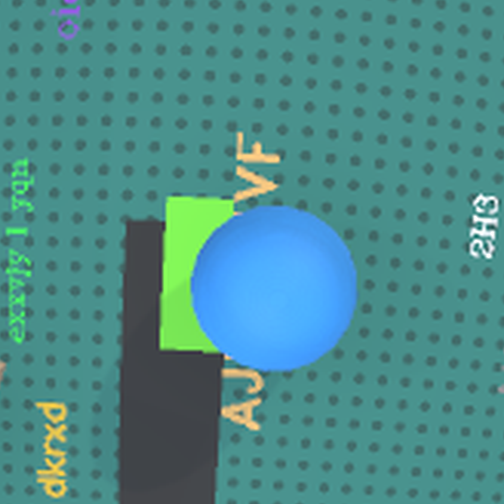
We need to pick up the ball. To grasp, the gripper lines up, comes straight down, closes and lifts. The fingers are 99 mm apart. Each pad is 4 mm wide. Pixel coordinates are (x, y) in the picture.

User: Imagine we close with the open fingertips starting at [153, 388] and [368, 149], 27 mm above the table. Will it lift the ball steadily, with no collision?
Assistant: Yes.
